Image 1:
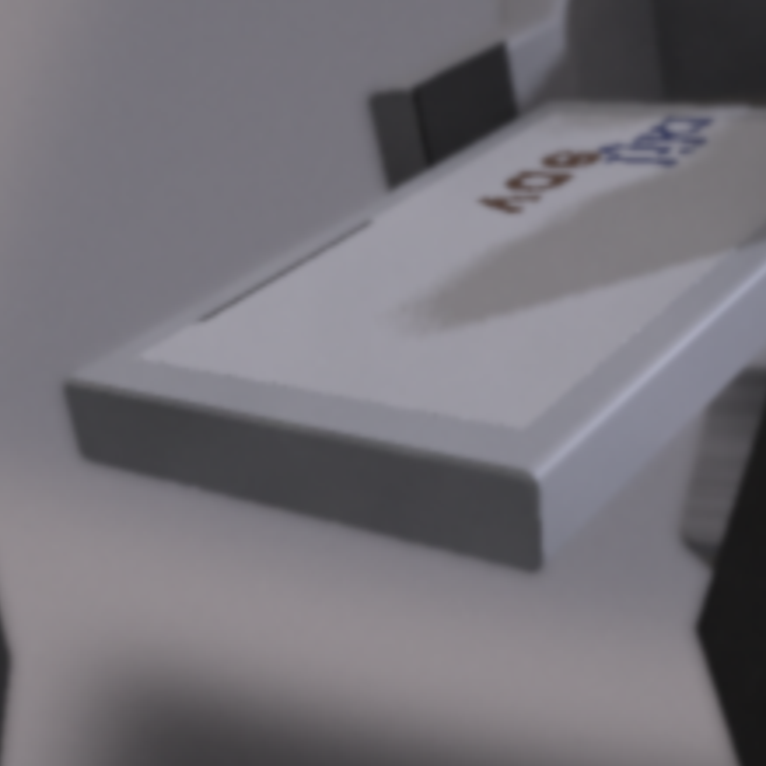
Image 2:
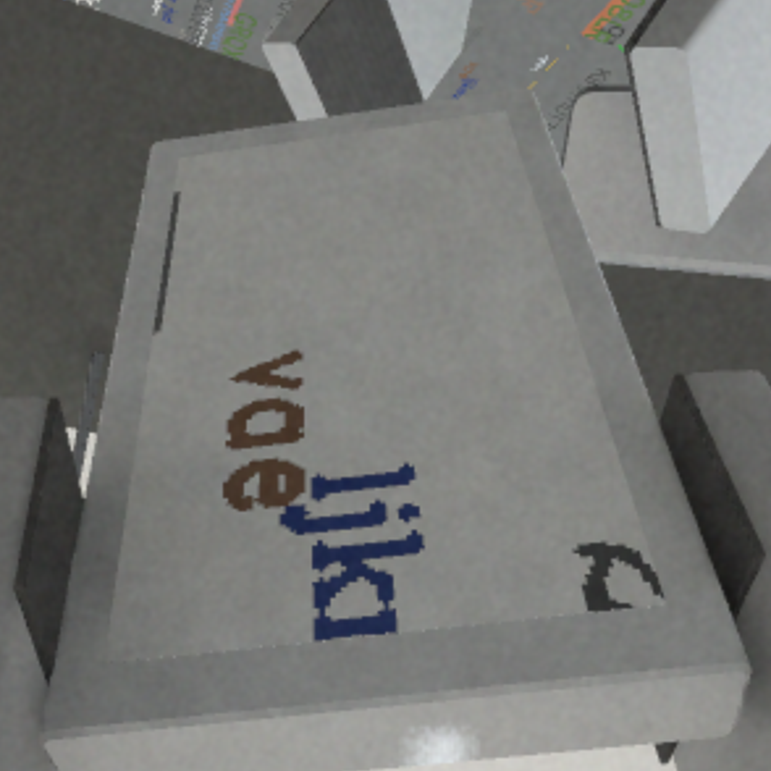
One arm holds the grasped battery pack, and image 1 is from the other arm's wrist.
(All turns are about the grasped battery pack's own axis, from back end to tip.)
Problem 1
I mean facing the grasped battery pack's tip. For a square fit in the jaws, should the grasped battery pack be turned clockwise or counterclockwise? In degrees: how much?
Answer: Counterclockwise, 8°

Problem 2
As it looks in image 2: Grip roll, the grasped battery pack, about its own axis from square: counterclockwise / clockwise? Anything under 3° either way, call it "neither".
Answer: Counterclockwise

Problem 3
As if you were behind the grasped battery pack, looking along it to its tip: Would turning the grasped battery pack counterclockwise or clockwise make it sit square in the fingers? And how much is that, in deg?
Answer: Clockwise, 8°
